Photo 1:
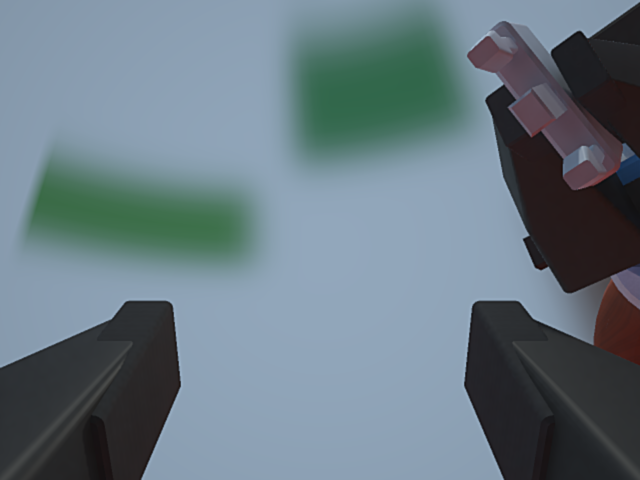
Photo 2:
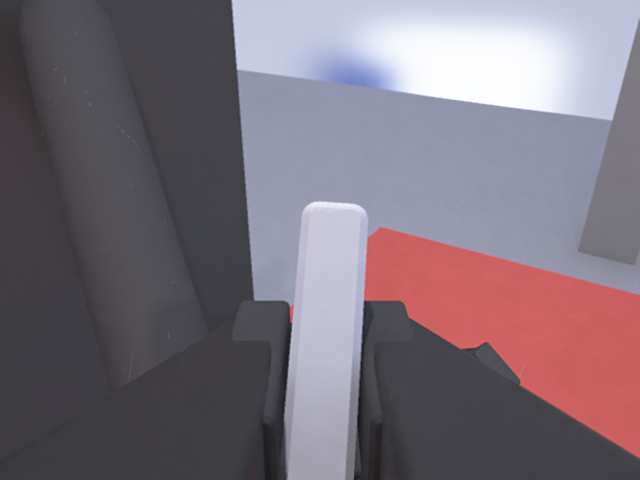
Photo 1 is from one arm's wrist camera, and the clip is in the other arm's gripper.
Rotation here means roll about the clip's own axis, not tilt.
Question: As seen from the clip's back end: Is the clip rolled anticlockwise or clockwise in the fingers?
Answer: clockwise
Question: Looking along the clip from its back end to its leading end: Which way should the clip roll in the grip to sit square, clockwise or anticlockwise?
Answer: anticlockwise
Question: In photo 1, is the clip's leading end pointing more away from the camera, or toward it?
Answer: toward
